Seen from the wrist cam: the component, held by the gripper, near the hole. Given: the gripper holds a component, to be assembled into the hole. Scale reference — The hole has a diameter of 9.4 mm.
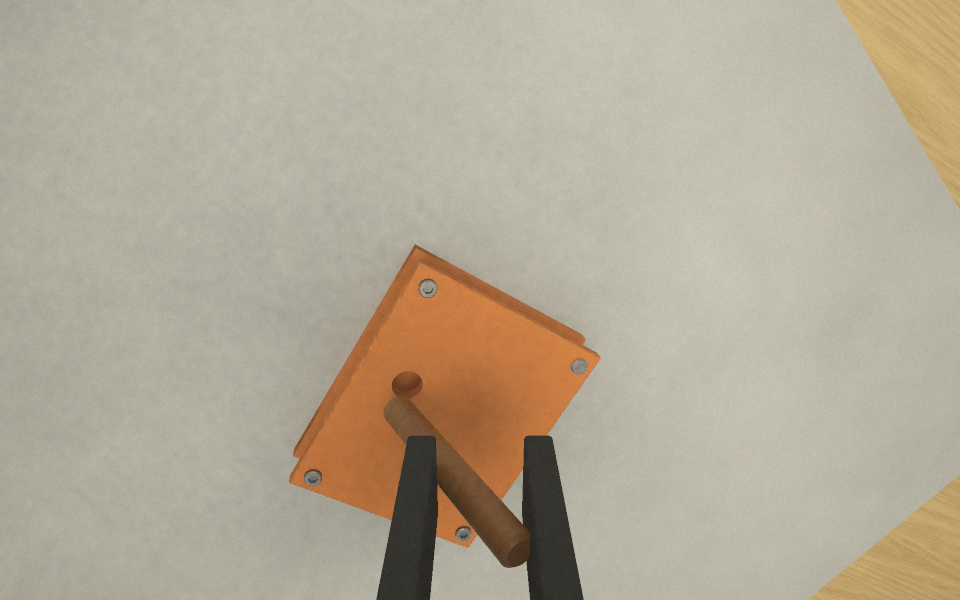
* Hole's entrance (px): [407, 385]
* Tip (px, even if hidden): [396, 407]
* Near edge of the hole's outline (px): [405, 371]
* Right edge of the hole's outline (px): [422, 382]
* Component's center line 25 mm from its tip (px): [436, 454]
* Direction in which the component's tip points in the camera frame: [-0.51, -0.34, 0.79]
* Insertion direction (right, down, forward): [-0.18, -0.36, 0.92]
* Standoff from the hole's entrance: 13 mm
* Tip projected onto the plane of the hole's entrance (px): [393, 385]

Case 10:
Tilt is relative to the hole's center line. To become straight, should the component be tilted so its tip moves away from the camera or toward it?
It should be tilted so its tip moves away from the camera.

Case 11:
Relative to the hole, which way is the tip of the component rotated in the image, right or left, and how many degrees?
Left, 19.9 degrees

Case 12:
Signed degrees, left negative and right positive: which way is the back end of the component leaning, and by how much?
+19.9°

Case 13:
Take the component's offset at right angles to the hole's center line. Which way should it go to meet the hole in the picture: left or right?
Right
